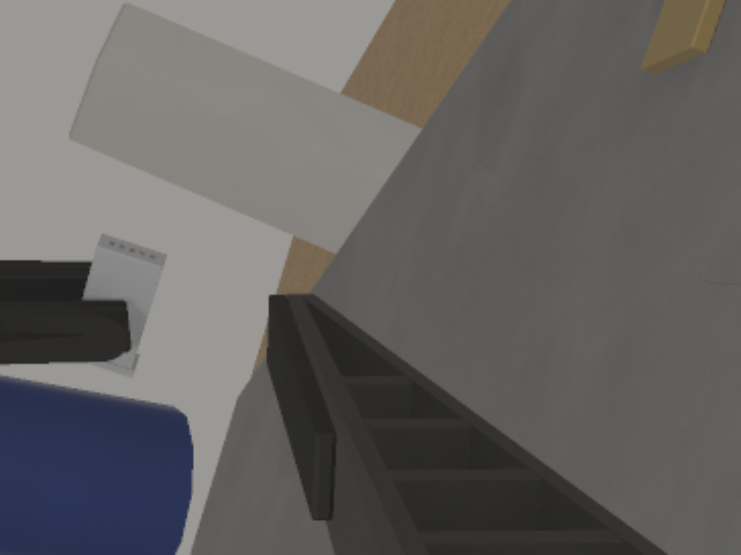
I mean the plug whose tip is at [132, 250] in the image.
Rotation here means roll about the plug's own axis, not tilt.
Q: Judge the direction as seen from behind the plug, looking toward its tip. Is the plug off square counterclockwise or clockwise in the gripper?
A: Counterclockwise
